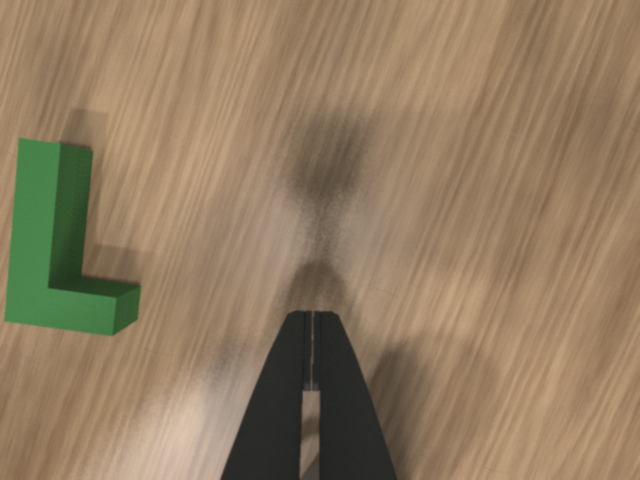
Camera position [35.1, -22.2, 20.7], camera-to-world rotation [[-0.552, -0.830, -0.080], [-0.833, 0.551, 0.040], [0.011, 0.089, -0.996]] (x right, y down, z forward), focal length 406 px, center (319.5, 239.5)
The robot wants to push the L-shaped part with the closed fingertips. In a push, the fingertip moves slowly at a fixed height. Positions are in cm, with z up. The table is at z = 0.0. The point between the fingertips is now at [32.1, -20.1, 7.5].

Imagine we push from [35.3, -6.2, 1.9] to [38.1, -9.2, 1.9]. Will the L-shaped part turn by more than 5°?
No
